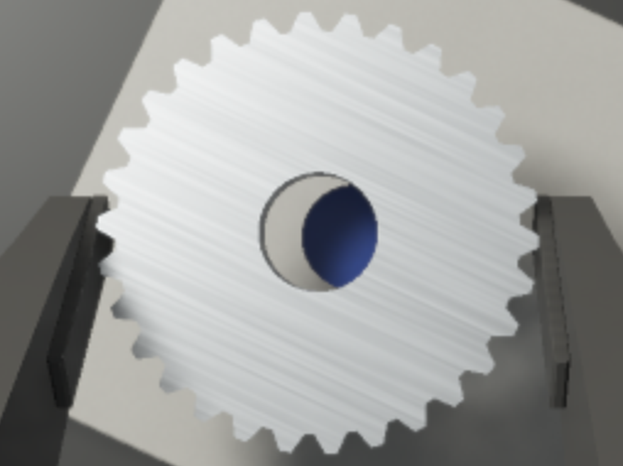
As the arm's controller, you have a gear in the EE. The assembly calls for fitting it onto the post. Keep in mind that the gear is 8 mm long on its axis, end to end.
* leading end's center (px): (321, 233)
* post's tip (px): (354, 237)
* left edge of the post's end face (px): (301, 237)
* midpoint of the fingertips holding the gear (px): (322, 217)
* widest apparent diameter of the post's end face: 106 px
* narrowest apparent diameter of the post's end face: 105 px
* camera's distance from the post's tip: 19.3 cm
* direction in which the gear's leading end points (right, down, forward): [0.00, 0.03, 1.00]
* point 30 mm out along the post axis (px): (344, 230)
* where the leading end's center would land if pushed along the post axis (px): (325, 235)
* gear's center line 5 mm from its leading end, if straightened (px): (319, 232)
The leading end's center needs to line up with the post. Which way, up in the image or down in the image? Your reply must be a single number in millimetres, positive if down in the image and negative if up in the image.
0.2
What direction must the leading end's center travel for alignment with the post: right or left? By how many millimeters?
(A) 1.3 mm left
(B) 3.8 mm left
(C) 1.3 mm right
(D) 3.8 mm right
D
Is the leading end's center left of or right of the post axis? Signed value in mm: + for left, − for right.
3.8
